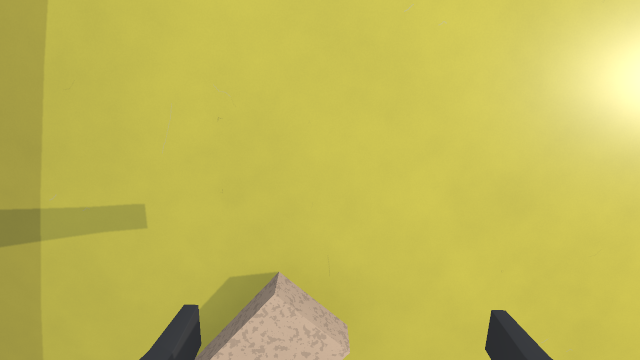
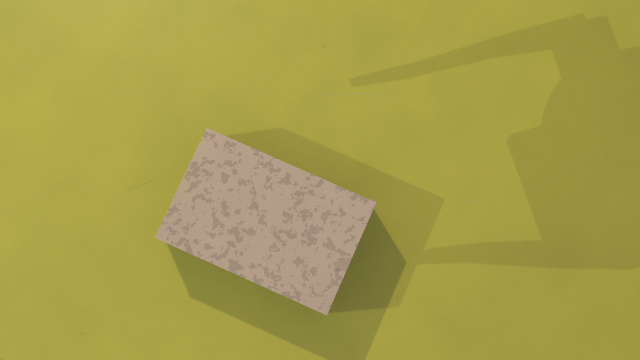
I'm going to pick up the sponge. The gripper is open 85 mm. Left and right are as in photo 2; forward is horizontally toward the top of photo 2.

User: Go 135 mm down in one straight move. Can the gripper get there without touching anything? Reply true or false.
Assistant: false
